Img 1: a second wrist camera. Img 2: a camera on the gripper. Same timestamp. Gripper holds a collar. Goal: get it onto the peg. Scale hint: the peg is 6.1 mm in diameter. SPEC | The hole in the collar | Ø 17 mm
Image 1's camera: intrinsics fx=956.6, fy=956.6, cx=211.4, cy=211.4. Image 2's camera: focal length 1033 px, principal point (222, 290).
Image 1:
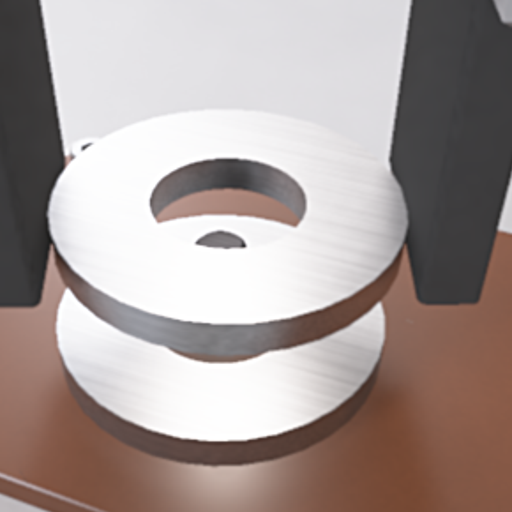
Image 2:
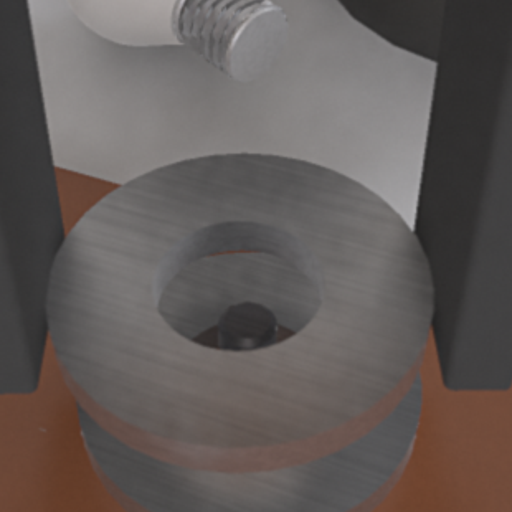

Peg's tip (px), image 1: (220, 242)
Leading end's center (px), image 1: (227, 233)
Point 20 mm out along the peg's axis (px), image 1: (219, 82)
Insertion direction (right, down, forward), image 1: [0.01, 0.81, 0.59]
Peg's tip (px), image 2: (247, 320)
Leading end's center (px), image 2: (239, 311)
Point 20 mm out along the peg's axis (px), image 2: (246, 178)
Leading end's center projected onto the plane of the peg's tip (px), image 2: (239, 319)
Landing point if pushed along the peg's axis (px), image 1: (227, 243)
